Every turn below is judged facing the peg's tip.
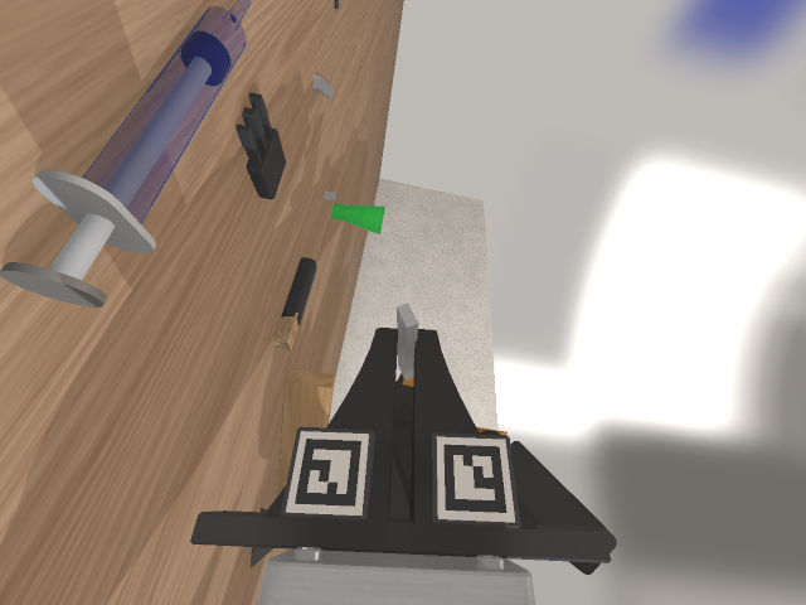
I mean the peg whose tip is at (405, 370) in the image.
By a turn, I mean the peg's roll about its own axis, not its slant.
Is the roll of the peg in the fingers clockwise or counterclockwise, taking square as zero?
clockwise
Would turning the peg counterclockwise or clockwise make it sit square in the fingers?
counterclockwise
